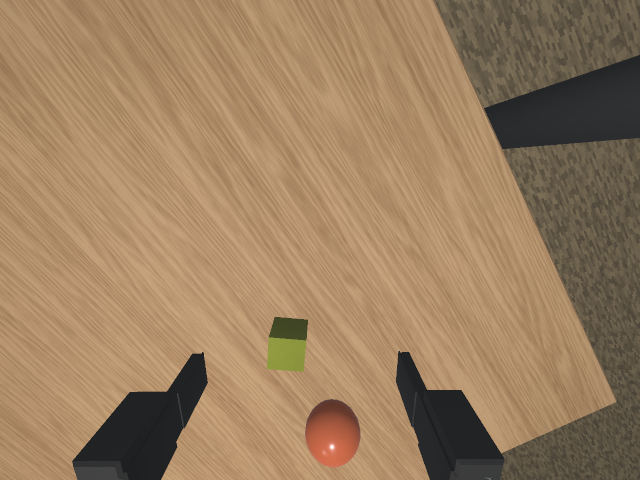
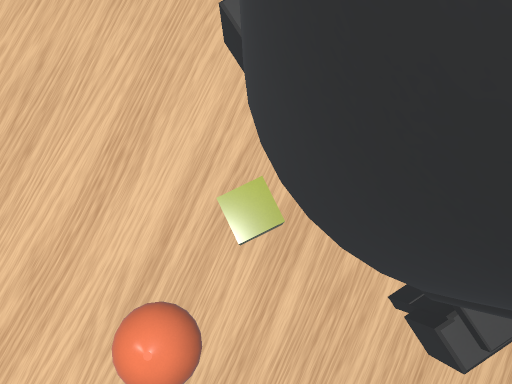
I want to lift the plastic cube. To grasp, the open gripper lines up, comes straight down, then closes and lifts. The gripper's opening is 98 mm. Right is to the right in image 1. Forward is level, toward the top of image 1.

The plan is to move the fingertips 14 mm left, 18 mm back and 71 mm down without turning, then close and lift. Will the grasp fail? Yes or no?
No
